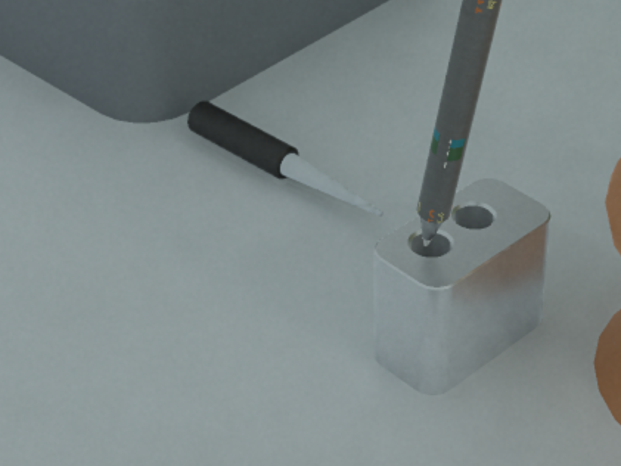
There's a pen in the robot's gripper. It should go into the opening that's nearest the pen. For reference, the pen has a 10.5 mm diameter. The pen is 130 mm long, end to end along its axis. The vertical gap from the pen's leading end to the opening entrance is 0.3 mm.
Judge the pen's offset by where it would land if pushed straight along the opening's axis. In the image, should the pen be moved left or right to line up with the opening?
Right

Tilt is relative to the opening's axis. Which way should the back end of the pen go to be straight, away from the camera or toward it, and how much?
Away from the camera, 9 degrees.

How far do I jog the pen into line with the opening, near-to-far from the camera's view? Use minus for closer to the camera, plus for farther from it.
+1.8 mm

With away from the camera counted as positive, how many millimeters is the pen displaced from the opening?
-1.8 mm
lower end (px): x=425, y=245
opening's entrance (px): x=430, y=242
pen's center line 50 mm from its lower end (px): x=452, y=130
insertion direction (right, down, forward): [-0.01, 0.81, 0.58]
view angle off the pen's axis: 43 deg
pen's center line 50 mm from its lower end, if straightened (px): x=429, y=112
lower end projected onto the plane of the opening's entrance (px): x=425, y=246
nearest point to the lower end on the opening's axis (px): x=430, y=242
